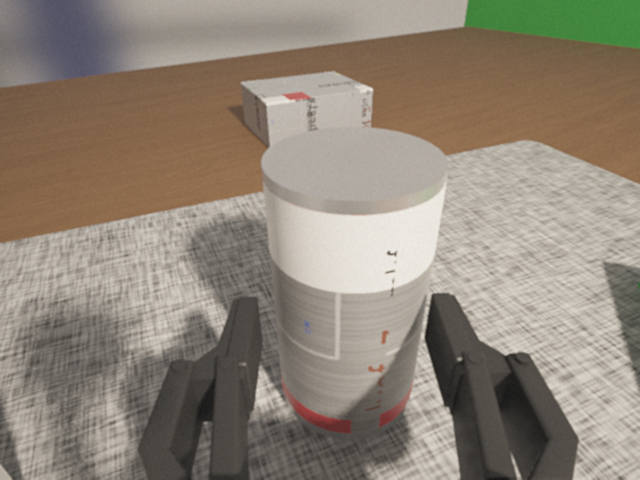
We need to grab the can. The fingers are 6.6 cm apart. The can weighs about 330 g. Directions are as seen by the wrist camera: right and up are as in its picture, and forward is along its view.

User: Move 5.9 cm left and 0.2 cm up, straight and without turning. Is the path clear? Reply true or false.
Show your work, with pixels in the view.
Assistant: Path of the gripper's tip: (343, 318) to (194, 313)
Height above the table: 6.3 cm to 6.5 cm
After 0.4 cm, a finger hits the can at (420, 295).
Answer: false

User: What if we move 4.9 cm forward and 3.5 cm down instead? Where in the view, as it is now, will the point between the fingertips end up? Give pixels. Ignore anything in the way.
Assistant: (338, 368)

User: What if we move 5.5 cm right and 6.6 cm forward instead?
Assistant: (437, 296)
